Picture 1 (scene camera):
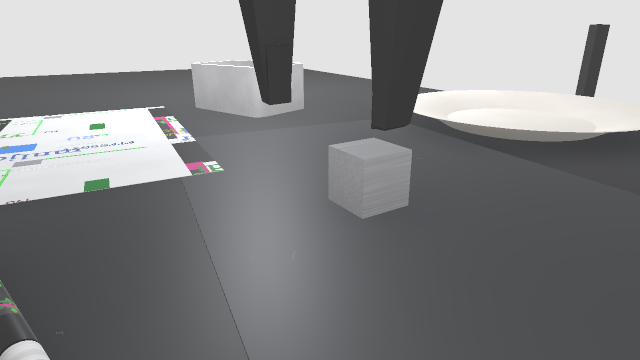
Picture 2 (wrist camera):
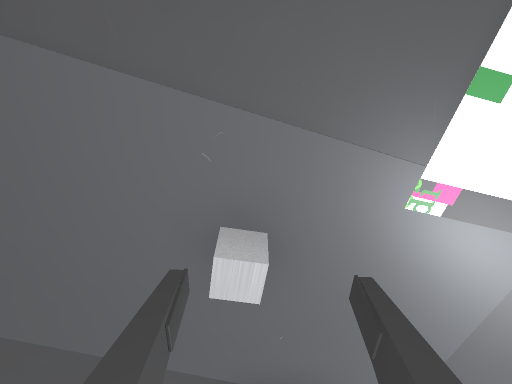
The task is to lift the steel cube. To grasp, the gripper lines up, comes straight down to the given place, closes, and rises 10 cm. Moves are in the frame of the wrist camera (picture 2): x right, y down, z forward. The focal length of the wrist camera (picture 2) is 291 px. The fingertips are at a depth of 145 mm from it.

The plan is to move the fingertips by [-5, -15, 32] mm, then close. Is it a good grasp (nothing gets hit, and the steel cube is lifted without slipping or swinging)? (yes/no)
yes

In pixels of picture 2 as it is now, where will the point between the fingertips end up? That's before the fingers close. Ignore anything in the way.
[259, 242]

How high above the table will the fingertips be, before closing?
13 mm
